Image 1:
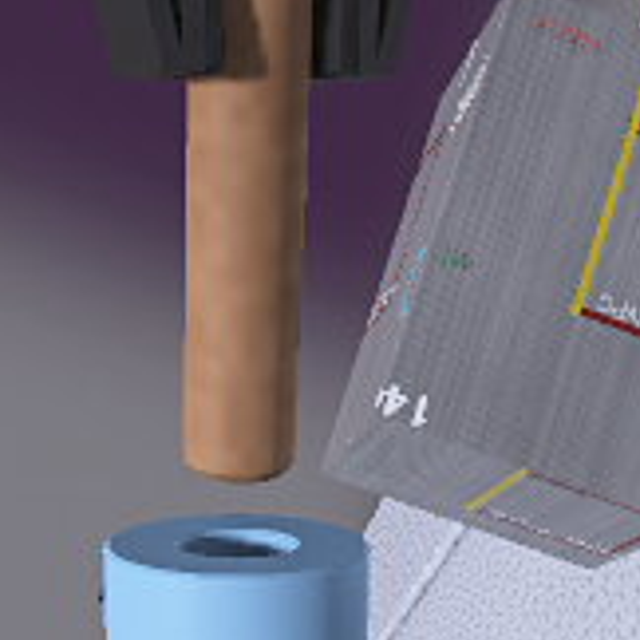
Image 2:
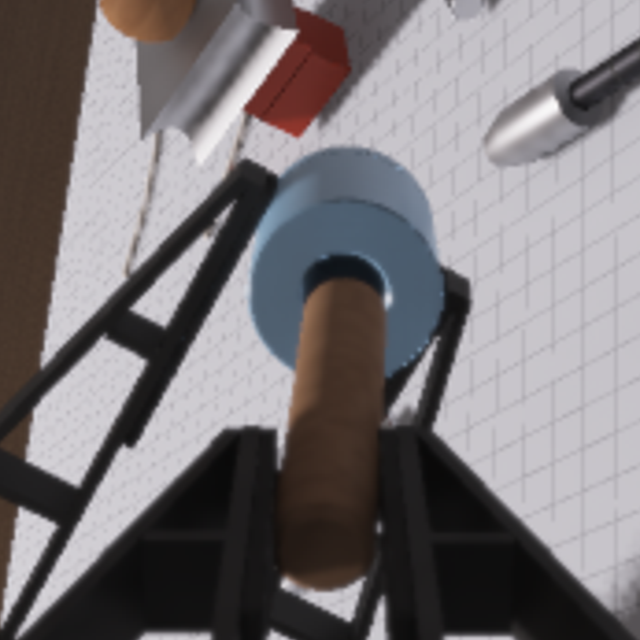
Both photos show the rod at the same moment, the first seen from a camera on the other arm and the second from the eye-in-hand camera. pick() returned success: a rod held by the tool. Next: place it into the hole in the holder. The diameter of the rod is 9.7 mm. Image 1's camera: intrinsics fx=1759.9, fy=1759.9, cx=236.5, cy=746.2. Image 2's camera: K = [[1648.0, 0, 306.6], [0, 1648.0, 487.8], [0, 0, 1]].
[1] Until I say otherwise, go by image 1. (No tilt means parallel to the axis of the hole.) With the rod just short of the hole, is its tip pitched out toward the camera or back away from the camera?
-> Back away from the camera
